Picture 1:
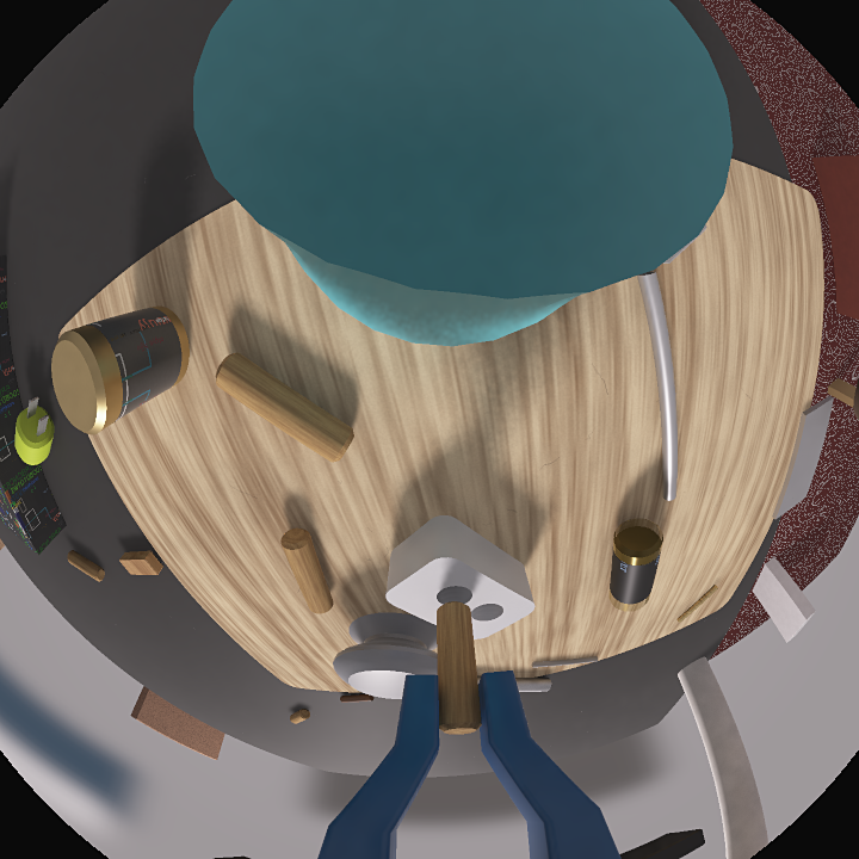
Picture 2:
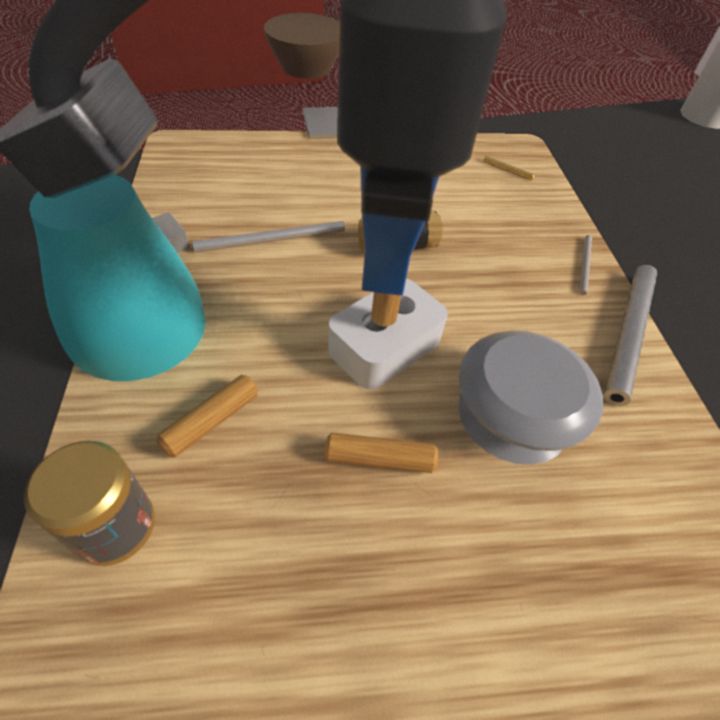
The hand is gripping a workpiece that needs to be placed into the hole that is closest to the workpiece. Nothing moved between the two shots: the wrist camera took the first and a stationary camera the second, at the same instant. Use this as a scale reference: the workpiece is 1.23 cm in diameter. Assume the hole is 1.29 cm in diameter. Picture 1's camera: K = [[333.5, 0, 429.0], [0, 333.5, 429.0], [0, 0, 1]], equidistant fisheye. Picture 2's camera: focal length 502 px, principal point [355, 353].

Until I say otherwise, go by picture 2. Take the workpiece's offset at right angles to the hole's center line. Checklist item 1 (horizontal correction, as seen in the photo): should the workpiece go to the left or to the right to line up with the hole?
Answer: Left

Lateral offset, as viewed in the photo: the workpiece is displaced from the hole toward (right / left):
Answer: Right

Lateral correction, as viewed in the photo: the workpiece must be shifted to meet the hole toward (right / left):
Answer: Left
